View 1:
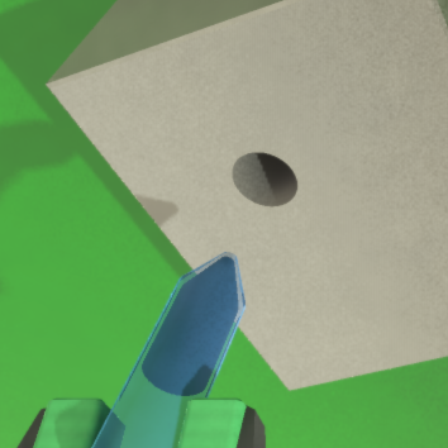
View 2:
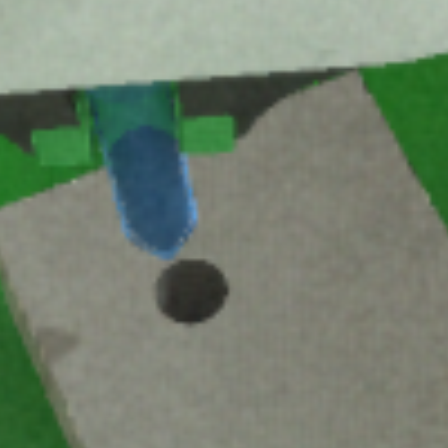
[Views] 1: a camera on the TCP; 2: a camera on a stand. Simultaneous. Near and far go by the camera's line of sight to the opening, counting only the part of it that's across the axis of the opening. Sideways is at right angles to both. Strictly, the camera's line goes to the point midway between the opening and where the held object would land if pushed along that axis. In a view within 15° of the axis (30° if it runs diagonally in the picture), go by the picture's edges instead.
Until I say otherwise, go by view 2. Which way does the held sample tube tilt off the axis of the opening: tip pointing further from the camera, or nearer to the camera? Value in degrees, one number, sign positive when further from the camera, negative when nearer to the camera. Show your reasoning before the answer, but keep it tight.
If it were straight, the held sample tube would be seen about 30° from end-on
It's seen about 31° from end-on
Its rear end leans 31 - 30 = 1° further from the camera, so its tip points nearer to the camera
=> -1

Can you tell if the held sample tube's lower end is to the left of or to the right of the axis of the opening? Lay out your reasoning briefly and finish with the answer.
Tip at [167, 252], opening at [191, 291]
Gap along the axis ≈ 15.1 mm
Pushed straight in, it lands at [177, 310]
Its miss has a component of 17.0 px to the left
Scale that way ≈ 7.66 px/mm
Offset = 17.0 / 7.66 = 2.2 mm
=> Left

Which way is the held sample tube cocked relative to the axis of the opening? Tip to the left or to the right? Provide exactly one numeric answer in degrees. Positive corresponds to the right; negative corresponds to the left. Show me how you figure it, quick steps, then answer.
Tip at [167, 252]
30 mm back along its center line: [134, 115]
If it were straight, that would be at [143, 117]
The difference has a component of 8.0 px to the left
At about 9.09 px/mm, that's 8.0 / 9.09 = 0.9 mm
Its rear end leans asin(0.9 / 30) = 2° that way, so its tip points to the right
=> 2

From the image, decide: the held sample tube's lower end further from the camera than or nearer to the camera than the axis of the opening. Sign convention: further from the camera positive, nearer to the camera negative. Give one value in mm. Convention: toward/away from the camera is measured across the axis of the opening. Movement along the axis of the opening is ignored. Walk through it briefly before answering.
View 2: tip at [167, 252], opening at [191, 291]
View 1: tip at [229, 258], opening at [265, 180]
Let g be the gap along the axis, d the offset away from view 2's camera, and s the offset to the right in view 2
s ≈ -2.2 mm
In view 2 it looks 5.2 mm out along the axis: 0.49 g + 0.87 d + 0.01 s = 5.2
In view 1 it looks 11.9 mm out along the axis: 0.62 g - 0.66 d - 0.43 s = 11.9
Solving: g = 15.0 mm, d = -2.5 mm
=> -2.5

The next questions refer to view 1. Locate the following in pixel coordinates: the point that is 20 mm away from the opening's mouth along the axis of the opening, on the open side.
[230, 266]

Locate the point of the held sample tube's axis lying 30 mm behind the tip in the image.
[151, 425]

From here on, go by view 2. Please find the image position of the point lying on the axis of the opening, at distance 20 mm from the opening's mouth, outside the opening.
[178, 212]

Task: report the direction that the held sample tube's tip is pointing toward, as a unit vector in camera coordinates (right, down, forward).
[0.03, 0.44, 0.90]

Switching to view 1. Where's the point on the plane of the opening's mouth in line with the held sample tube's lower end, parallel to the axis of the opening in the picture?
[255, 194]
